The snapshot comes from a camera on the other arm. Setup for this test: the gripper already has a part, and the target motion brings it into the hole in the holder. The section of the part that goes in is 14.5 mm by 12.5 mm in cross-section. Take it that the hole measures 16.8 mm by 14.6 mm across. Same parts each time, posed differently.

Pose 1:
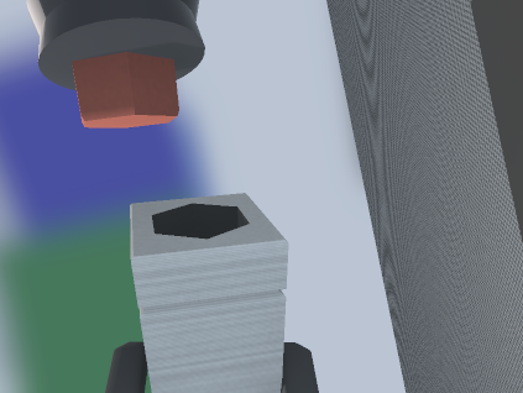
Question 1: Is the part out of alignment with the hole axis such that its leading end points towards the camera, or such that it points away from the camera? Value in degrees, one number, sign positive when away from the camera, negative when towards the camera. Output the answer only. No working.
-14
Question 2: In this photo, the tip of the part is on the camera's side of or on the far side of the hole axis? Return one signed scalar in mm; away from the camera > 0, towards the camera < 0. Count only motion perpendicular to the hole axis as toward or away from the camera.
-1

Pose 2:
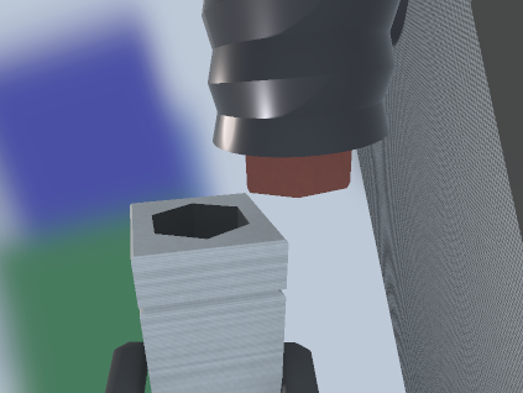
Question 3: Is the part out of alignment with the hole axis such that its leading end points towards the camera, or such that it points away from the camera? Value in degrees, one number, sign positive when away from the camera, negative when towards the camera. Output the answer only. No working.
-2
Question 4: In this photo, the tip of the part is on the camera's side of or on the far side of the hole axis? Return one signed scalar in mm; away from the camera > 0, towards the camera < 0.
-8

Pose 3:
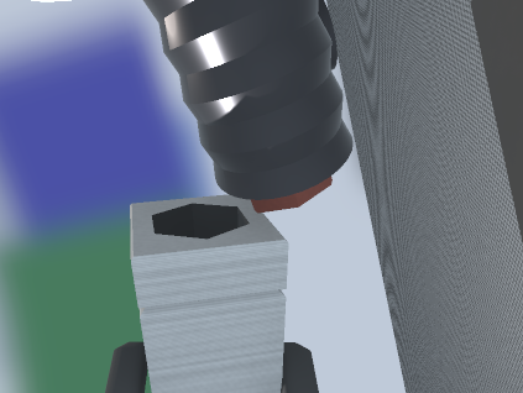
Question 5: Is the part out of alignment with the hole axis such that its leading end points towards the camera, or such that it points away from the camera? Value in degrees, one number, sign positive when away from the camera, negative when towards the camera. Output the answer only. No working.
4
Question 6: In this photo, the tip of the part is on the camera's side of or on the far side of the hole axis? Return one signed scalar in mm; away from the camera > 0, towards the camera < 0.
4

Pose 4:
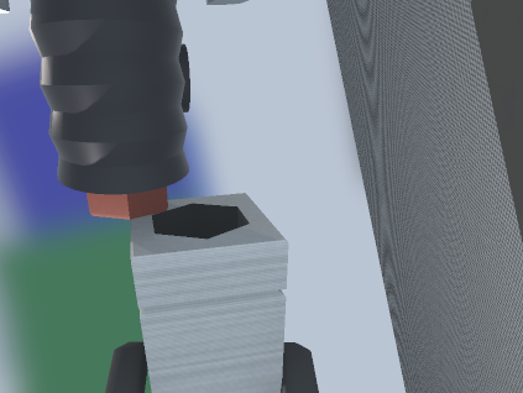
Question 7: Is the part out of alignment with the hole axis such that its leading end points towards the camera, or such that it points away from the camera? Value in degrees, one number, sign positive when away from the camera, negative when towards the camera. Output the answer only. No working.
-2
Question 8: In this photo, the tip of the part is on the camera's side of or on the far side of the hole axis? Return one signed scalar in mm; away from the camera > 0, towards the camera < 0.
7

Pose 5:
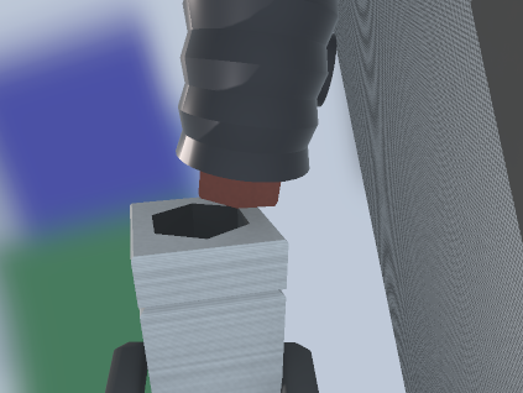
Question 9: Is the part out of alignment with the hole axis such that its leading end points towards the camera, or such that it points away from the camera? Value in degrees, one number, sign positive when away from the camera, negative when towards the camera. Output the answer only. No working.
-2
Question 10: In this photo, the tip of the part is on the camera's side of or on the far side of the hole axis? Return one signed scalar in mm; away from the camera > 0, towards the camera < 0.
4
